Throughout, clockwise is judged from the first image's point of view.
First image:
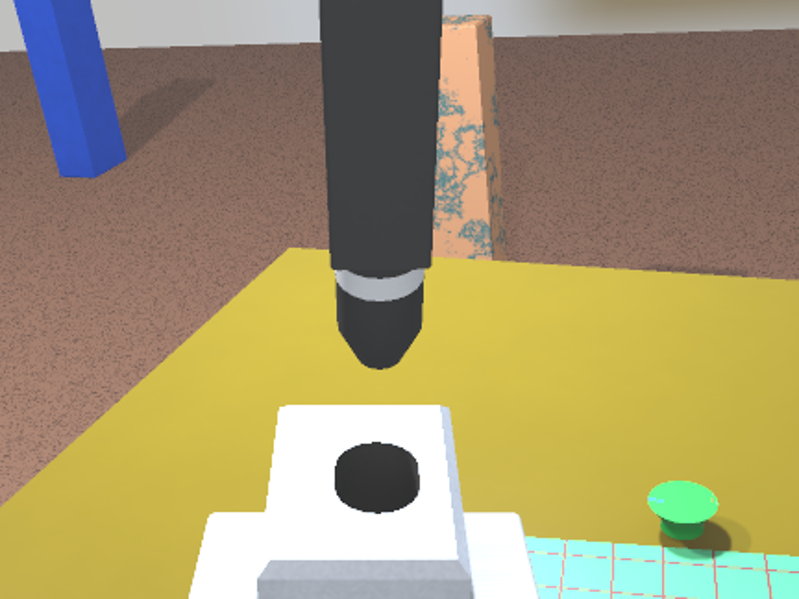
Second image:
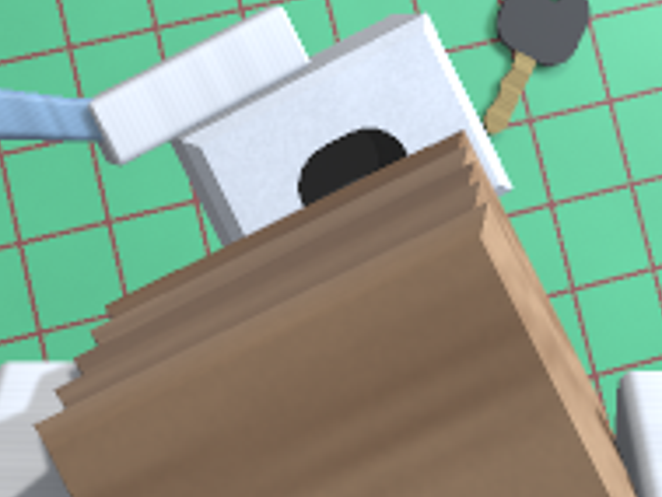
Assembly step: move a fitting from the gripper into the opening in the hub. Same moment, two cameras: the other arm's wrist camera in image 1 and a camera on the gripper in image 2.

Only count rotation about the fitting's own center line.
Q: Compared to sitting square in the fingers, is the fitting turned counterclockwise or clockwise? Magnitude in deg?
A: counterclockwise, 27°
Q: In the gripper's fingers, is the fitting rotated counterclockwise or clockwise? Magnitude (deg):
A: counterclockwise, 27°
